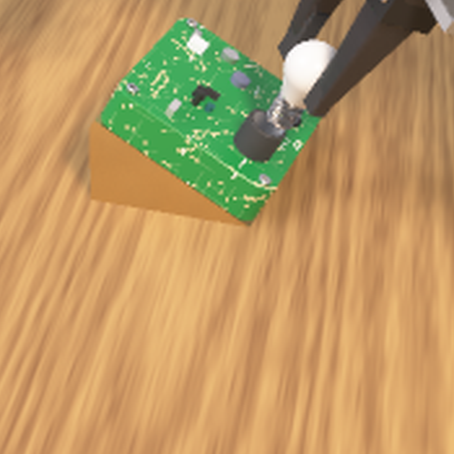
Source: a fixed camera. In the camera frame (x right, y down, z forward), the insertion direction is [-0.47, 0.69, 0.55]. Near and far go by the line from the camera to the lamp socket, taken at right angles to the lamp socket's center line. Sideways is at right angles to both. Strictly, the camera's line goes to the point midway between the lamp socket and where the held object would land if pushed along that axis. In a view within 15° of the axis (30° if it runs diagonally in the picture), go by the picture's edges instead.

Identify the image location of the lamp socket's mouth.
(268, 123)

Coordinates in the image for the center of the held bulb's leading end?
(279, 120)

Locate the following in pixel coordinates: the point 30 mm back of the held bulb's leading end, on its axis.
(319, 62)

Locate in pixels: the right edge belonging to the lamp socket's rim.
(282, 133)

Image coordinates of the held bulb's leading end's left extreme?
(267, 111)

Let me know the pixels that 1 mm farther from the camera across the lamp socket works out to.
1.3

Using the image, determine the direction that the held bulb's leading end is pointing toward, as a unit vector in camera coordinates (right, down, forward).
[-0.47, 0.69, 0.55]

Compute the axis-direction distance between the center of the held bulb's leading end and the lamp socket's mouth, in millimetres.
4 mm

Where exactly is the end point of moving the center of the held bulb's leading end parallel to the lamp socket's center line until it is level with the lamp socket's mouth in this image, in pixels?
(273, 128)

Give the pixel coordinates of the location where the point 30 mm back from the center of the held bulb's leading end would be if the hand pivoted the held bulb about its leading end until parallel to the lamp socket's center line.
(319, 62)

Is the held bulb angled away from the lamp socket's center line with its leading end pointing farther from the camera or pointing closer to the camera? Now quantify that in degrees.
0°

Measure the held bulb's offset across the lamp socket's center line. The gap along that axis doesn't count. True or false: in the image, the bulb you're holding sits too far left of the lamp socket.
False

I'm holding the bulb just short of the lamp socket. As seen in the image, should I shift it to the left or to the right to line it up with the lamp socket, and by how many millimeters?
To the left, 3 mm
